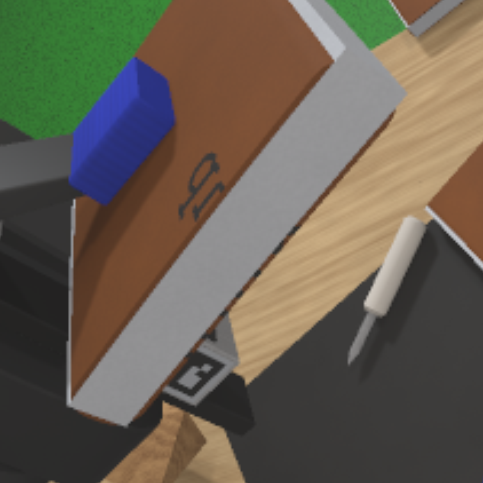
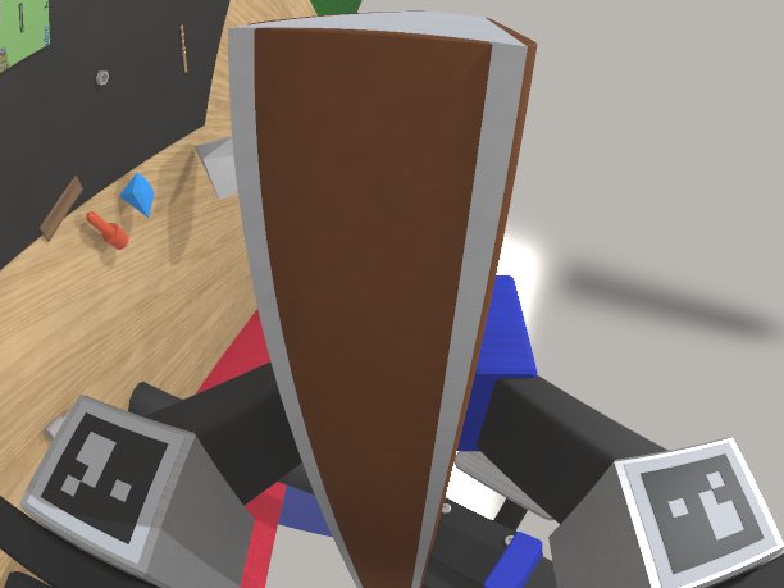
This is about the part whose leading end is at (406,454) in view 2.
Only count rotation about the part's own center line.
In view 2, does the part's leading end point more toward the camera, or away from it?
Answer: Away

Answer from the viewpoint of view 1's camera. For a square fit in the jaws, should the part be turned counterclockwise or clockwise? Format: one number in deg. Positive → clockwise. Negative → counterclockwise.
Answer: 5

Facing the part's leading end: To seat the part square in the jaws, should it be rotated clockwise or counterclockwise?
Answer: Clockwise
